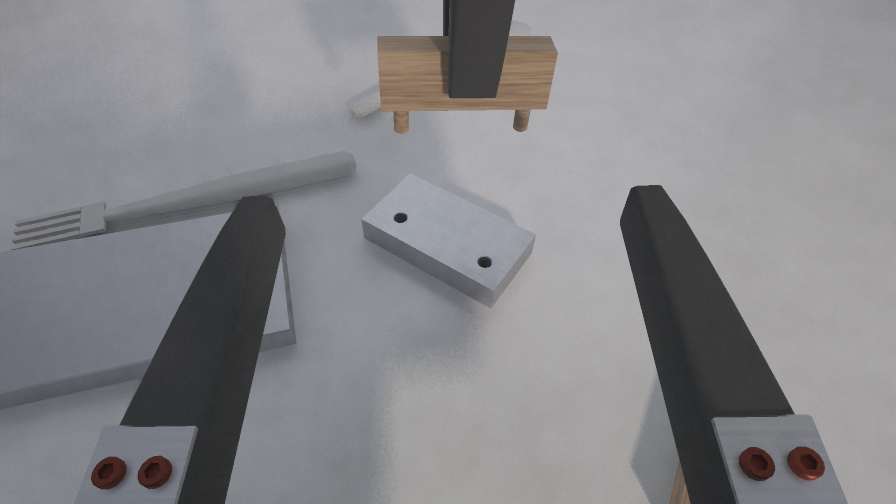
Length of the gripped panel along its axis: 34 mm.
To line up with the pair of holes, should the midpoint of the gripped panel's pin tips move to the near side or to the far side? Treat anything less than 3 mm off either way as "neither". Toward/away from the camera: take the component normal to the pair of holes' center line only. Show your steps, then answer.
Bottom at [461, 129], pair of holes at [441, 238]
Gap along the axis ≈ 53.2 mm
Pushed straight in, it lands at [455, 223]
Its miss has a component of 15.8 px to the far side
Scale that way ≈ 1.66 px/mm
Offset = 15.8 / 1.66 = 9.5 mm
Answer: near side

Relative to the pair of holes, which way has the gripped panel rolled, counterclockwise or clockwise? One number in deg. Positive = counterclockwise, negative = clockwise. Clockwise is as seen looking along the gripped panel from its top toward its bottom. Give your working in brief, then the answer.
Across its bottom, its midline runs from [394, 130] to [526, 128]
Matched to the pair of holes, that would run from [407, 106] to [519, 154]
So it's rolled about 38° counterclockwise
Answer: 38

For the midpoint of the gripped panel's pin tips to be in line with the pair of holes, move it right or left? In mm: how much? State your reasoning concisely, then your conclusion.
Bottom at [461, 129], pair of holes at [441, 238]
Gap along the axis ≈ 53.2 mm
Pushed straight in, it lands at [455, 223]
Its miss has a component of 13.6 px right
Scale that way ≈ 2.21 px/mm
Offset = 13.6 / 2.21 = 6.2 mm
Answer: 6.2 mm left

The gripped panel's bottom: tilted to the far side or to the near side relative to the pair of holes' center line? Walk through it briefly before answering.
Bottom at [461, 129]
10 mm back along its center line: [462, 106]
If it were straight, that would be at [462, 107]
The difference has a component of 0.7 px to the far side
At about 1.64 px/mm, that's 0.7 / 1.64 = 0.4 mm
Its top leans asin(0.4 / 10) = 2° that way, so its bottom points to the near side
Answer: near side

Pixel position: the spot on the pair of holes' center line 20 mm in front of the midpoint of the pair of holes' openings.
[442, 207]

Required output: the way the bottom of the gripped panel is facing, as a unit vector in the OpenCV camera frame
[-0.04, 0.67, 0.74]

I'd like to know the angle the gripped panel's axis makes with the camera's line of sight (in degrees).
55

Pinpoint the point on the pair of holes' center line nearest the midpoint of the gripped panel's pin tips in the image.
[444, 144]

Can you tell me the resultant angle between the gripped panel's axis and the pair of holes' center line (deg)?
3
